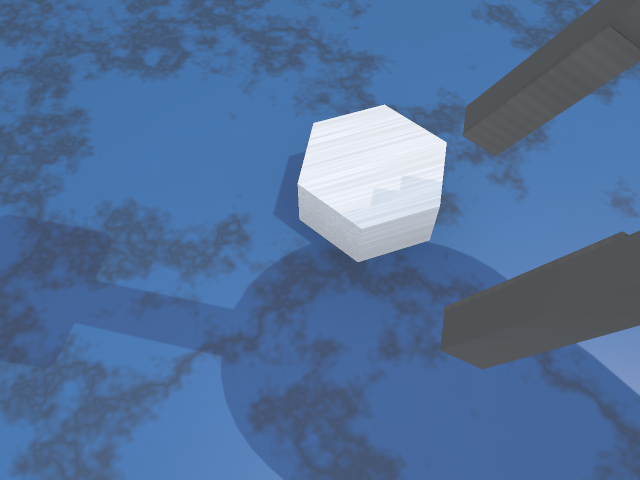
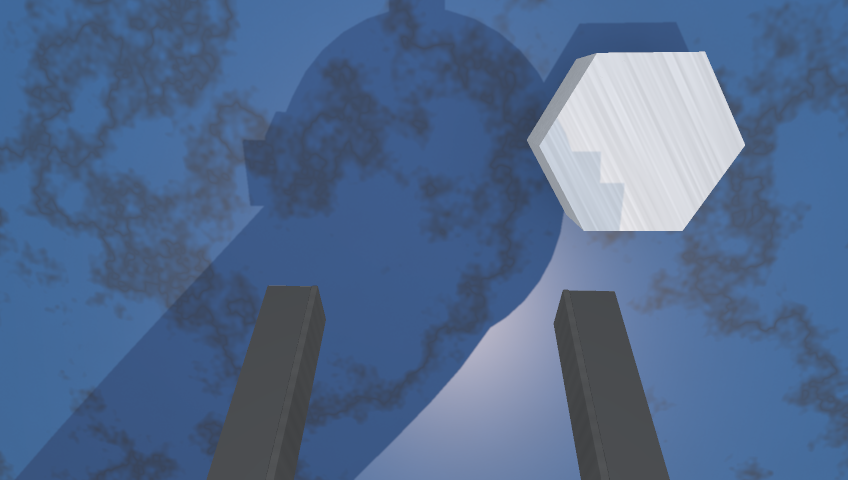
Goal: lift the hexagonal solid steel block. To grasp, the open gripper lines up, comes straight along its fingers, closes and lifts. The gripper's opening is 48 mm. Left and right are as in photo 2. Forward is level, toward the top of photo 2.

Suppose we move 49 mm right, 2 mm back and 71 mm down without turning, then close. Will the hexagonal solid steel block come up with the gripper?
No
